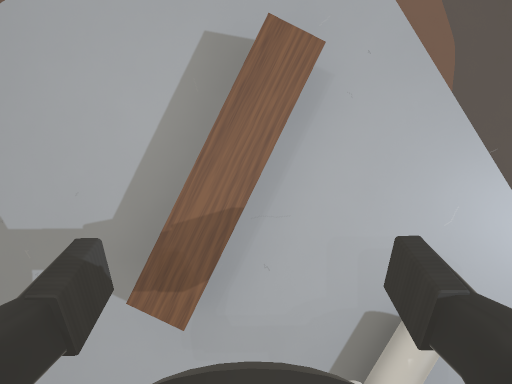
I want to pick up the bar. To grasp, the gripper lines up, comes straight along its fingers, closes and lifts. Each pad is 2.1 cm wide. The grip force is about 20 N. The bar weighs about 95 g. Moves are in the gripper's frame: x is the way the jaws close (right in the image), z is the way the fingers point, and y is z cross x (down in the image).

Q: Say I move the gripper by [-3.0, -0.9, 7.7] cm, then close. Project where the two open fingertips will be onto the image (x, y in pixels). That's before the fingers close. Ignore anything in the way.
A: [107, 164] and [284, 164]

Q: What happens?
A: It's held firmly, and lifts cleanly.
